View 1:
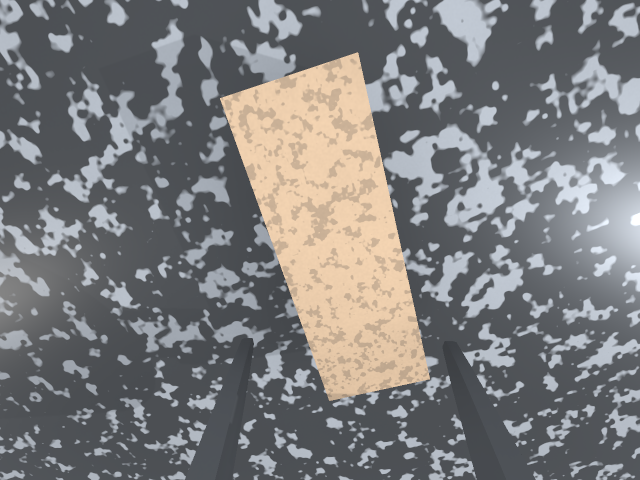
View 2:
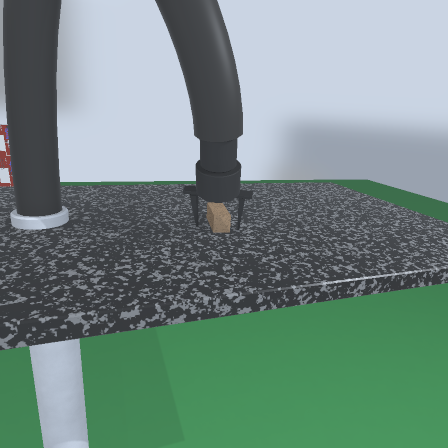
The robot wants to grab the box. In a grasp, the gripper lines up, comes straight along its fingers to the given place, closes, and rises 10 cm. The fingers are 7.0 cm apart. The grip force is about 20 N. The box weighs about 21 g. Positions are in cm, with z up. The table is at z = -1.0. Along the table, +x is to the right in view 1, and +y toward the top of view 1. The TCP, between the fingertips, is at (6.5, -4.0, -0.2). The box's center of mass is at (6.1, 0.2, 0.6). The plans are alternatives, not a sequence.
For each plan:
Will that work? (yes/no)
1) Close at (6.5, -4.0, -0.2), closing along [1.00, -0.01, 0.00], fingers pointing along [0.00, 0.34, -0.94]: no
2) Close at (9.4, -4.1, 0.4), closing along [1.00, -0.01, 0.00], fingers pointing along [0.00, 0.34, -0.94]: no
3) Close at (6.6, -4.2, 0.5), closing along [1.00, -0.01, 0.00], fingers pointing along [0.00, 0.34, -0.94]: no
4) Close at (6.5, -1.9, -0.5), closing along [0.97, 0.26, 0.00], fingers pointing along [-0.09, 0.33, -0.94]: yes
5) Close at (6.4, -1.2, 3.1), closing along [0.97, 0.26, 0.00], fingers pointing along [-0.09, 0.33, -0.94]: no
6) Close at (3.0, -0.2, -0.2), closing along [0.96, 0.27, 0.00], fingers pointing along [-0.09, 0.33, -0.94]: no
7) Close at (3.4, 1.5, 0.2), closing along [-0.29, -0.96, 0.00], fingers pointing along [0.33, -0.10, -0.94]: no
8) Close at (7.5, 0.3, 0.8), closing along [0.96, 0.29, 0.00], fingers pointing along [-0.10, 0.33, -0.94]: yes
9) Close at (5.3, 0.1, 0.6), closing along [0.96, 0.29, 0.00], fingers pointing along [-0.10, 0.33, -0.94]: yes
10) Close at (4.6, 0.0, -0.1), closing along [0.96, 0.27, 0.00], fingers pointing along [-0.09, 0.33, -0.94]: yes
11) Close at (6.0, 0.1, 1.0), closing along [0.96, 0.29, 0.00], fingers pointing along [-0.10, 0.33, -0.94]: yes
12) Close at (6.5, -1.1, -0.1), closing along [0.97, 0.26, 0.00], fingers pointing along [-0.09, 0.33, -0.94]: yes
